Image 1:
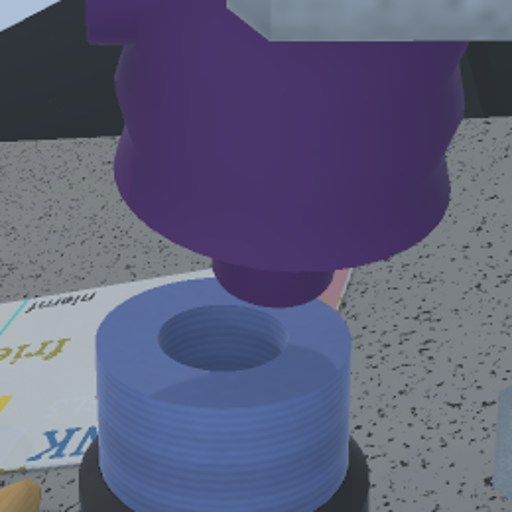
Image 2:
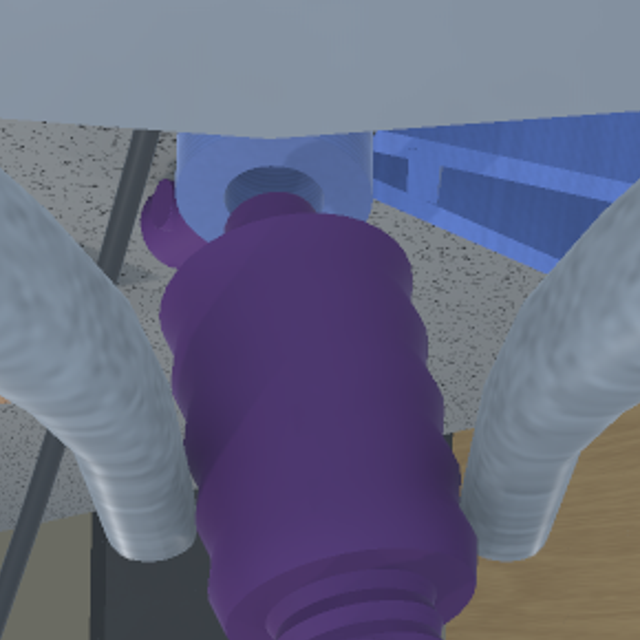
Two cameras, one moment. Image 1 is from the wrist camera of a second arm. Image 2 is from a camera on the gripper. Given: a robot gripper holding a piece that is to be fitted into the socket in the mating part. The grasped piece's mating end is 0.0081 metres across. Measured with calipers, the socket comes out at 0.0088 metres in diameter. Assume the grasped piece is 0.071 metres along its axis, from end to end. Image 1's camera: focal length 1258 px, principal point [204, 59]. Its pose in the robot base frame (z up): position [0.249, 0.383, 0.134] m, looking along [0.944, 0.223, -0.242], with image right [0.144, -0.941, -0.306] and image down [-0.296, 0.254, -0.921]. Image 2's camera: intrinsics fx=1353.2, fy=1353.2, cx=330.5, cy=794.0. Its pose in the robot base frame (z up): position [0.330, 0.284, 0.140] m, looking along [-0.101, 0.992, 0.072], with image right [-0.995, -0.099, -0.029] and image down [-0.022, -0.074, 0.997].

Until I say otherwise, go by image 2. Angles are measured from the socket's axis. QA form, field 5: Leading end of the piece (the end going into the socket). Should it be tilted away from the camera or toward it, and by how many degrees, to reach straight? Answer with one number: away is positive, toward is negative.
-4°
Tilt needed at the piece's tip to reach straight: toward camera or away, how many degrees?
Toward, 4°
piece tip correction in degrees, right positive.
10
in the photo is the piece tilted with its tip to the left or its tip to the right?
left
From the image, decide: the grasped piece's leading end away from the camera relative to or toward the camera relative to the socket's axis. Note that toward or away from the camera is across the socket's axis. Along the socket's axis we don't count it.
toward
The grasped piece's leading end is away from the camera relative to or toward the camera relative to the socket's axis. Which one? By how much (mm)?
toward, 3.3 mm
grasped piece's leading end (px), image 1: [272, 270]
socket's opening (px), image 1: [223, 336]
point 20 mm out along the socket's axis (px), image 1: [221, 53]
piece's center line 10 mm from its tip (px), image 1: [283, 142]
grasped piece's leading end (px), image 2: [270, 225]
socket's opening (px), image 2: [274, 200]
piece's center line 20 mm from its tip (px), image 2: [313, 429]
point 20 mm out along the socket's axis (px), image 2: [272, 407]
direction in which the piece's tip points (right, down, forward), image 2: [-0.18, -0.94, 0.29]
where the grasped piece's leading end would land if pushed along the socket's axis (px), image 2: [270, 175]
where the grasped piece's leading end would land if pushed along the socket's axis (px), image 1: [271, 335]
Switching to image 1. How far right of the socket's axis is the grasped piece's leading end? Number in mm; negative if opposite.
3.3
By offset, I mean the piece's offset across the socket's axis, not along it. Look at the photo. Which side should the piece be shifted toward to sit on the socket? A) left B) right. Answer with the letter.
A
